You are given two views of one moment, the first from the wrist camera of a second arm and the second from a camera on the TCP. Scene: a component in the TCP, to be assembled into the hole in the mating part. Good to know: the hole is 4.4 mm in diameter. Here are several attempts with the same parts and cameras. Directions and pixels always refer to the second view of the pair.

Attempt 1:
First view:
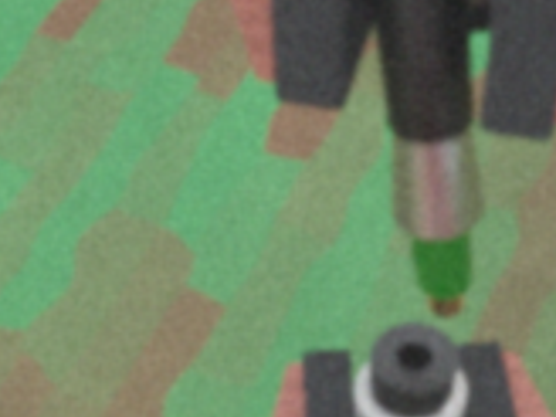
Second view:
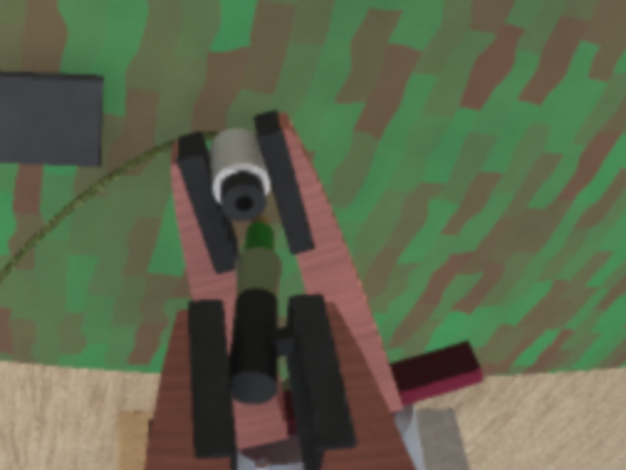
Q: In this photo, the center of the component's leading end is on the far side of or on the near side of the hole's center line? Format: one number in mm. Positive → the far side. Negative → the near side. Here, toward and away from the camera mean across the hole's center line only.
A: -0.7
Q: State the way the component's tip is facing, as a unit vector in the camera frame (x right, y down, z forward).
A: [0.10, -0.47, 0.88]

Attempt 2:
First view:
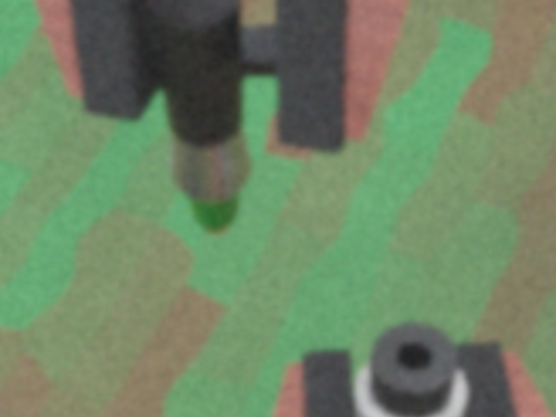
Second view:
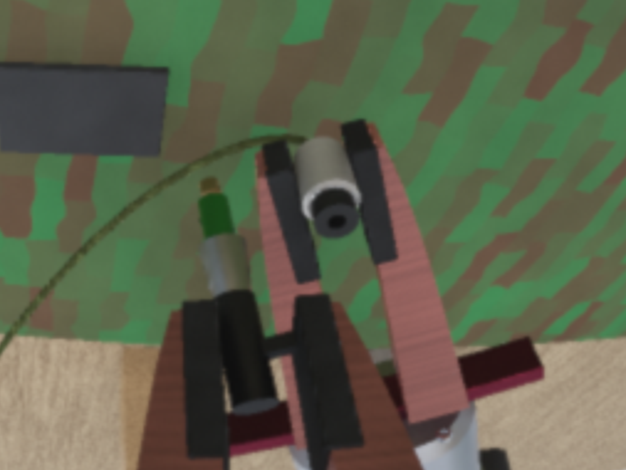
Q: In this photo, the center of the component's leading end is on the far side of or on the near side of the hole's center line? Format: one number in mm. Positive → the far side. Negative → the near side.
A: -19.5
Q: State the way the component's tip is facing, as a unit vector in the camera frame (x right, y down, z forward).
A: [-0.16, -0.77, 0.61]

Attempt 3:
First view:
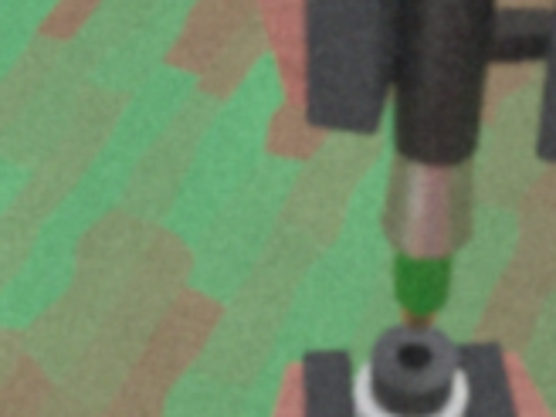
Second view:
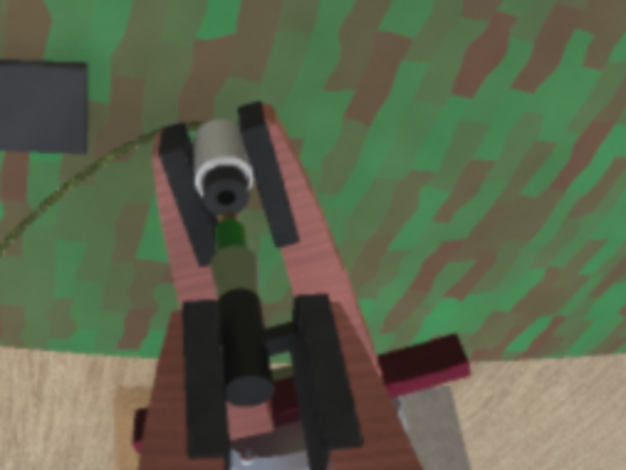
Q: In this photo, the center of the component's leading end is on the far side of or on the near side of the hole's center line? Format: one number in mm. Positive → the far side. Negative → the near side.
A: 0.0
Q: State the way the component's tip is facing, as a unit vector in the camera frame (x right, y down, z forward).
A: [-0.03, -0.51, 0.86]

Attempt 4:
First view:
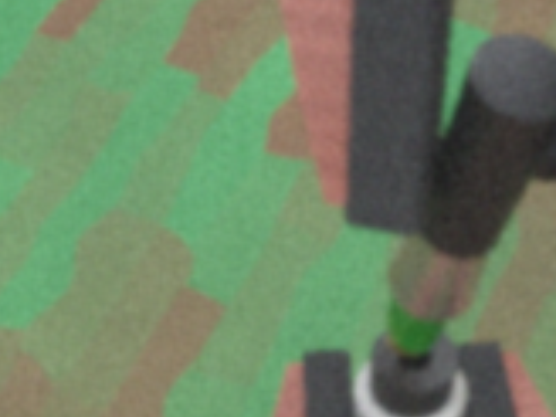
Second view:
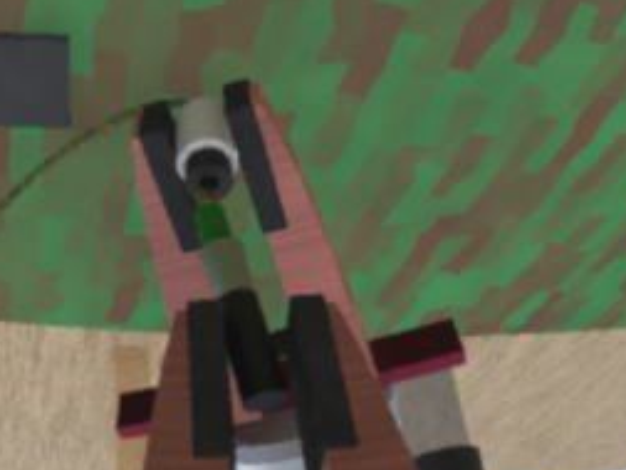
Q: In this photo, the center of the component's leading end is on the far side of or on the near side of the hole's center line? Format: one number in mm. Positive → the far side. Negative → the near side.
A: 0.3
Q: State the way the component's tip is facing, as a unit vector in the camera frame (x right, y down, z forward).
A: [-0.22, -0.68, 0.70]
